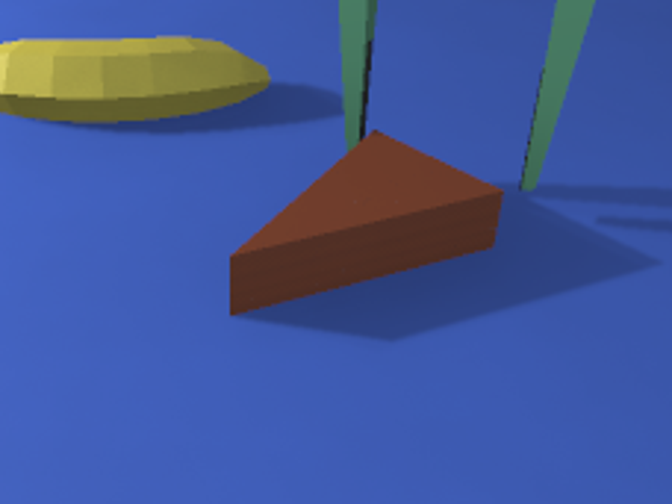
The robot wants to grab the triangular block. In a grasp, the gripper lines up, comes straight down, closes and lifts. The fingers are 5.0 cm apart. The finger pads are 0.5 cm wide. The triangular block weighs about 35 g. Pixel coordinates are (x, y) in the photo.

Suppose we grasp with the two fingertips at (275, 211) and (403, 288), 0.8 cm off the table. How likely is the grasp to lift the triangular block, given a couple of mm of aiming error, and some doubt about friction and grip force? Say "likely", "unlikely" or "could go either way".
likely
